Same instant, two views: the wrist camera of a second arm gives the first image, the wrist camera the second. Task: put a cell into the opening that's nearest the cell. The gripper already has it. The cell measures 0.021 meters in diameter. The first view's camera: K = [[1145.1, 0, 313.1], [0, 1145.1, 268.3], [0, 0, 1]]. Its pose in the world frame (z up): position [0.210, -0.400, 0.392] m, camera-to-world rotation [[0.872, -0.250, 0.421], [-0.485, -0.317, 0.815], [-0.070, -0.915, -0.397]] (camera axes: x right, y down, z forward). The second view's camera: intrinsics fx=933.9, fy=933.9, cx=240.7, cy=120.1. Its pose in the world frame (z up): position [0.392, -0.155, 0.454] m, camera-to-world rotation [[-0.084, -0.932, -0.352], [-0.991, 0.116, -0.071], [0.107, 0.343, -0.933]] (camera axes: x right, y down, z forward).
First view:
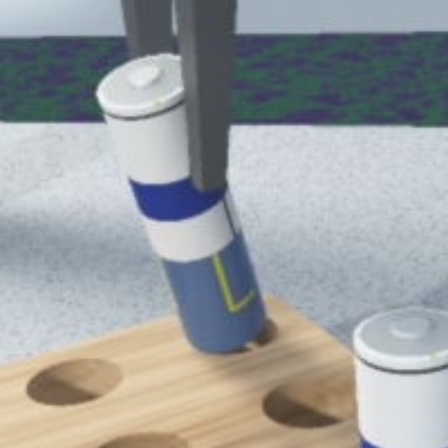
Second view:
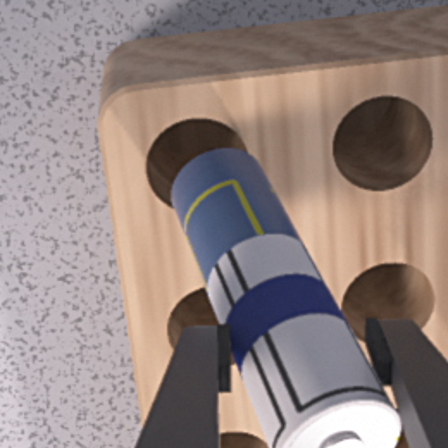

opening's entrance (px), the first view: (233, 333)
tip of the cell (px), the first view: (226, 323)
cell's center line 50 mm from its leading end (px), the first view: (171, 158)
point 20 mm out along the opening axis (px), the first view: (225, 260)
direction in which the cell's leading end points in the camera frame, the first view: [0.19, 0.76, 0.63]
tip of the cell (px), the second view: (217, 187)
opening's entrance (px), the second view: (197, 166)
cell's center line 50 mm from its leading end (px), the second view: (297, 355)
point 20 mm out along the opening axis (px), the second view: (204, 205)
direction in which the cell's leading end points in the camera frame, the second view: [-0.30, -0.53, 0.79]
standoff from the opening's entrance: 5 mm
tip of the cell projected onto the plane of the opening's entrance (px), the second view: (215, 177)
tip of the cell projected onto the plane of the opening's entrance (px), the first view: (228, 342)

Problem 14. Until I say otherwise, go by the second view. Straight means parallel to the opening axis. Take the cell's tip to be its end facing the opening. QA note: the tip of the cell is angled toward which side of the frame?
Left

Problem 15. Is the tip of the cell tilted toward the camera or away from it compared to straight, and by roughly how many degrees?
Toward the camera, 15°

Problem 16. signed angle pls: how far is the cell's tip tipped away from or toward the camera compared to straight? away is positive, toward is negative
-15°

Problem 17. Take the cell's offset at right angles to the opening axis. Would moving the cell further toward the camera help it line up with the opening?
Yes

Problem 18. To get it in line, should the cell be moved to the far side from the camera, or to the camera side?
To the camera side, 3 mm.
